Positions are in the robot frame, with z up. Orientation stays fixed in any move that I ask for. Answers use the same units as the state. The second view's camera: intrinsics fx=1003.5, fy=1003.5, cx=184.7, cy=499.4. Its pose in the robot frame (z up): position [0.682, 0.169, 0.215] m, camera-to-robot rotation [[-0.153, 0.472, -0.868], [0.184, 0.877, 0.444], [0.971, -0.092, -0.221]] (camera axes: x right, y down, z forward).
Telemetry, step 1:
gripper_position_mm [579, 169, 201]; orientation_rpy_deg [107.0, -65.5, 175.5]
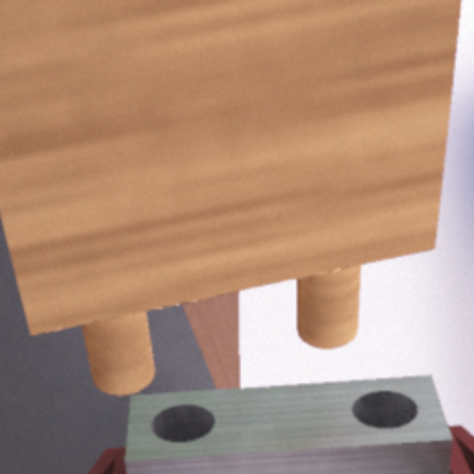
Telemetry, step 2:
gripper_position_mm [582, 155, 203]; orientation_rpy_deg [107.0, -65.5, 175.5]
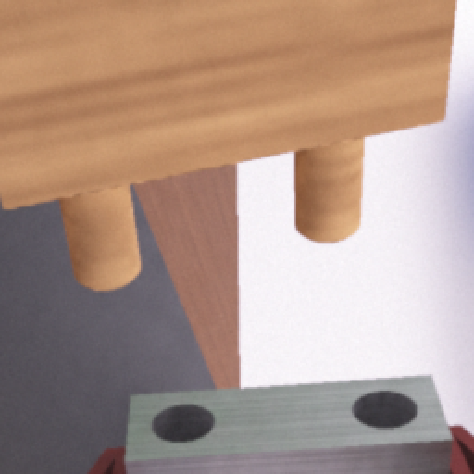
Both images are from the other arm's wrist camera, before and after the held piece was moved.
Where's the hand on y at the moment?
155

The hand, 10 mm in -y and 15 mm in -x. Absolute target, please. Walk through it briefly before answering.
Now at [582, 155, 203]
Move by [-15, -10, 0]
x: 582 - 15 = 567
y: 155 - 10 = 145
z: 203 + 0 = 203
So: [567, 145, 203]

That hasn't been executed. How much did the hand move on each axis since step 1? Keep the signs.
[3, -14, 2]
